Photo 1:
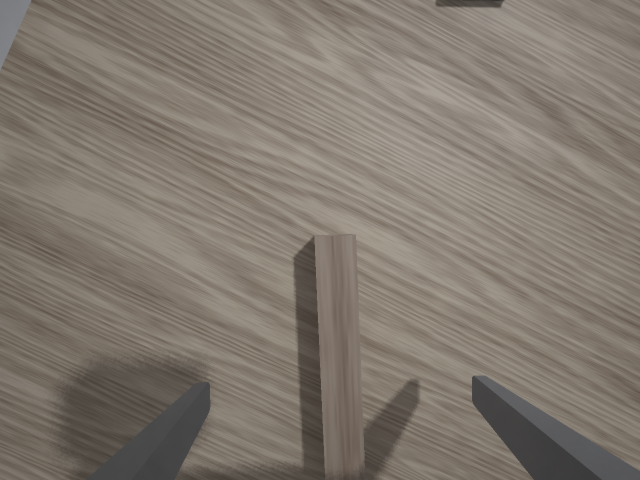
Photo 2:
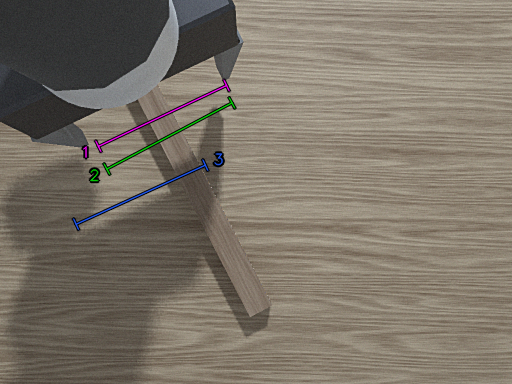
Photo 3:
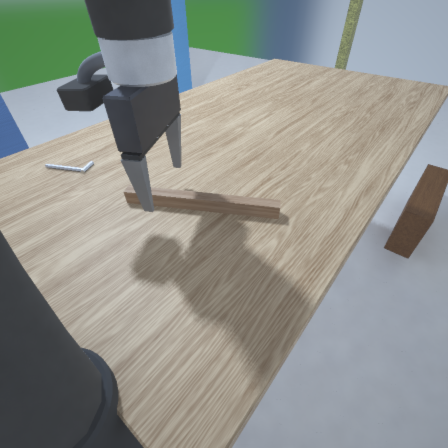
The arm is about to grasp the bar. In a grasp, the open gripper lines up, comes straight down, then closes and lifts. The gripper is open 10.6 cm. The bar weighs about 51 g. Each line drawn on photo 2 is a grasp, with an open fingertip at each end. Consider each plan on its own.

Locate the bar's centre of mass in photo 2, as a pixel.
(189, 172)

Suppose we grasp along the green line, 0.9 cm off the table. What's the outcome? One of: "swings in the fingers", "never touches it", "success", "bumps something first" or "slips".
success

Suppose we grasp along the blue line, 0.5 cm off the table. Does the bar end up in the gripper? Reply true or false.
true
